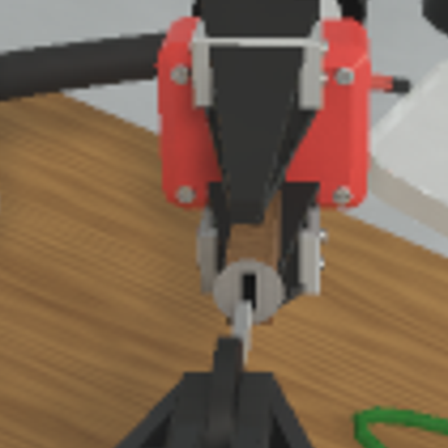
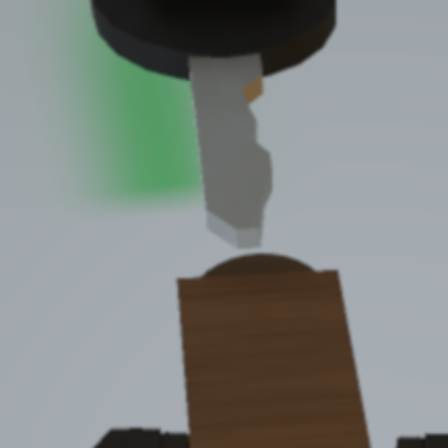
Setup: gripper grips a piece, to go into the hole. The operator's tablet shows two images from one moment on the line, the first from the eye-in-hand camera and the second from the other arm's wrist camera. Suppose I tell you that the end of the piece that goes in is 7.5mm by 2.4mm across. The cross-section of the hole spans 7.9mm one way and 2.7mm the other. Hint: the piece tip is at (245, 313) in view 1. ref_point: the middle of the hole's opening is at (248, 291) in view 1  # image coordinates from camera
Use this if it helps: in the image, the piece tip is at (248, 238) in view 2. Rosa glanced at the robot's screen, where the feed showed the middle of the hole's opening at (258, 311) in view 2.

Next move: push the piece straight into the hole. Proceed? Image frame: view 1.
Yes. It's lined up and straight, so guide it straight in.
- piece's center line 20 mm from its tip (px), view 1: (237, 364)
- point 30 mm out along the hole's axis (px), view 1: (237, 366)
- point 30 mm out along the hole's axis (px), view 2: (232, 104)
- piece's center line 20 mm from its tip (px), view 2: (230, 107)
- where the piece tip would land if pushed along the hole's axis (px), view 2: (258, 311)
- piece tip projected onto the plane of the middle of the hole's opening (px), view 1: (248, 291)
